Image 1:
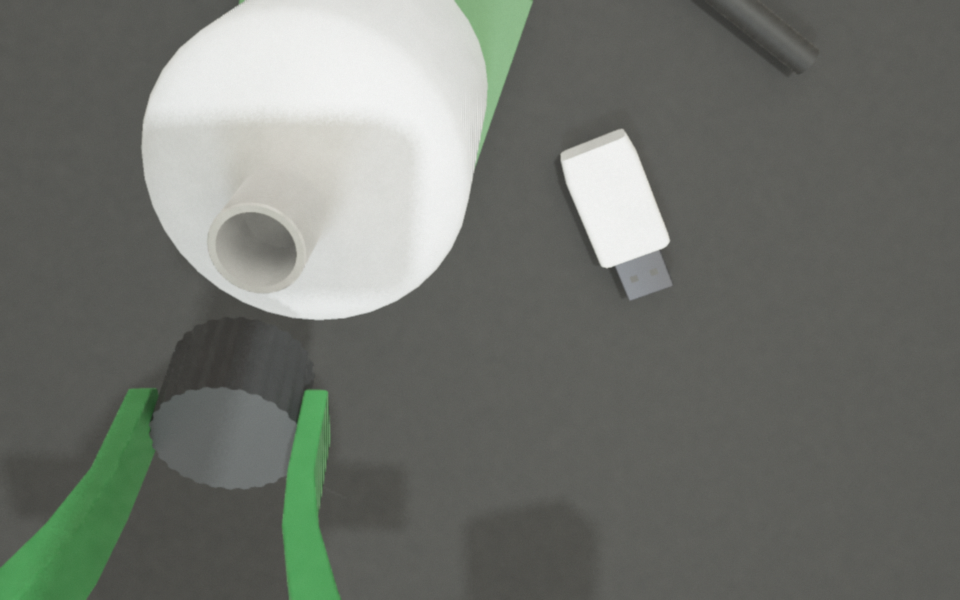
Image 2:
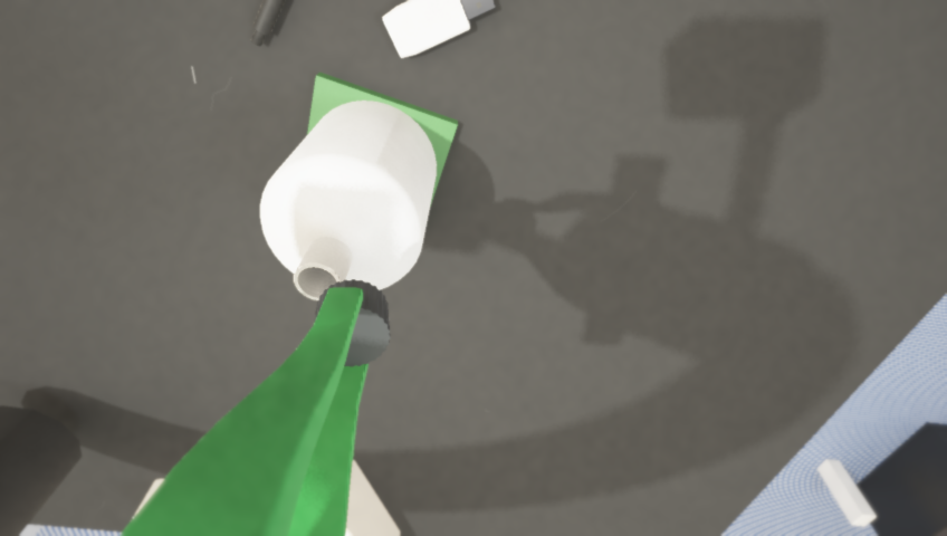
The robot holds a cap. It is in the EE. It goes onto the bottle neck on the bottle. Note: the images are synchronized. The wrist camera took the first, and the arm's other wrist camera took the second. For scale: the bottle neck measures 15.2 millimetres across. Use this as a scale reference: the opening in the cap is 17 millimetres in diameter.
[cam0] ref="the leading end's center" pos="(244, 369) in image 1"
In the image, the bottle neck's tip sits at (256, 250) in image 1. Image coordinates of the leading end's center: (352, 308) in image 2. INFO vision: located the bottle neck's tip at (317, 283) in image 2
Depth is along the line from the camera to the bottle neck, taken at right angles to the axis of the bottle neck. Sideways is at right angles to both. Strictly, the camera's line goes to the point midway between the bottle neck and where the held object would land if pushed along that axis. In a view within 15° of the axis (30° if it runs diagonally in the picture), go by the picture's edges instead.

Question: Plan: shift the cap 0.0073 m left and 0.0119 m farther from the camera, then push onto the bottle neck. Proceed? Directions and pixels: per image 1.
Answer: No. That move goes the wrong way. Swing the cap's tail end 10° left and 8° closer to the camera, pivoting on its leading end. Move the cap 0.0073 m left and 0.0119 m closer to the camera. Then push it straight on.
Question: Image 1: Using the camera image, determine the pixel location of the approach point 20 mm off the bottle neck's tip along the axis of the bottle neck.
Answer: (215, 313)
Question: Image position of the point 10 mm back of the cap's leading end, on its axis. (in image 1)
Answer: (231, 419)
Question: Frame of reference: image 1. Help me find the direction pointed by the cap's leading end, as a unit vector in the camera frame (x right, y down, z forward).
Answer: [-0.02, -0.63, 0.77]
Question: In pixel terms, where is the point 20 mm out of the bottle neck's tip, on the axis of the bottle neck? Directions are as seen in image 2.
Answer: (297, 326)
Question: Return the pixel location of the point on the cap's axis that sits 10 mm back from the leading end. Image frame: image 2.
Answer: (352, 329)
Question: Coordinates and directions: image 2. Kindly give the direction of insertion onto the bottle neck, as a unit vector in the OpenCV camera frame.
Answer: [0.02, -0.58, 0.81]
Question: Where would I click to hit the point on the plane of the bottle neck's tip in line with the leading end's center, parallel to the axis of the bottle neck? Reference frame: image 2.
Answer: (361, 284)
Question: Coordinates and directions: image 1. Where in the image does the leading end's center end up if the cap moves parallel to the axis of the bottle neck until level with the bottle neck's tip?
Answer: (265, 330)
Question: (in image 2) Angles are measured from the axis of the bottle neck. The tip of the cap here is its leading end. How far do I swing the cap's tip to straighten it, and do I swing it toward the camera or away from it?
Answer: 9°, toward the camera
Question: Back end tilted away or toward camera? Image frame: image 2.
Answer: toward
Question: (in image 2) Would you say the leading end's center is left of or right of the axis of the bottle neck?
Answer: right
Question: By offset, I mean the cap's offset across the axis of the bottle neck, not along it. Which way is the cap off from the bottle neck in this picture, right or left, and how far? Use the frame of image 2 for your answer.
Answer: Right, 12.6 mm
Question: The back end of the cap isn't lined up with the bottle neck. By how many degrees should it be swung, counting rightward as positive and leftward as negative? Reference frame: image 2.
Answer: -9°
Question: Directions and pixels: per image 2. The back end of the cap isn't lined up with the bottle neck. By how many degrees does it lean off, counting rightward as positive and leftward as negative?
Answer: +9°
